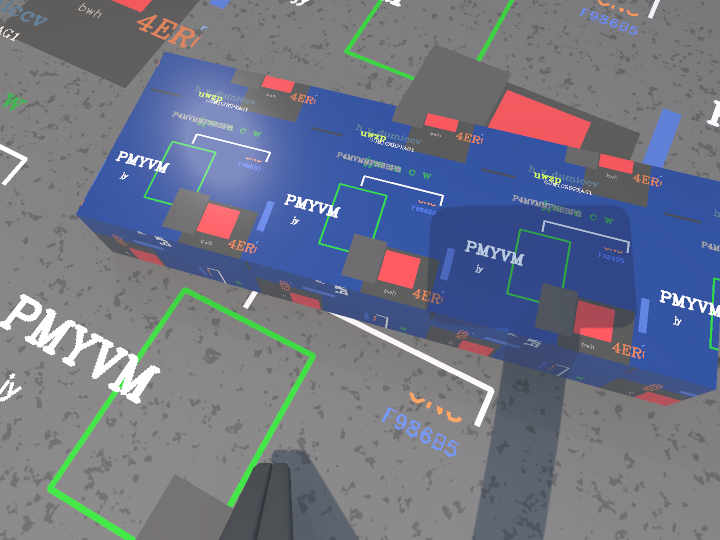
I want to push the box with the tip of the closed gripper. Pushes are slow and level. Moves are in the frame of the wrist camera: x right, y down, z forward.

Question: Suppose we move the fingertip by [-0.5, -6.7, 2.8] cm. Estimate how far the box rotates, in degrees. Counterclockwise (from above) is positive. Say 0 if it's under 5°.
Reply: -15

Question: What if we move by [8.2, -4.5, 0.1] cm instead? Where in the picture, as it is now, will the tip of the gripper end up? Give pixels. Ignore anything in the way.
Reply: [600, 287]
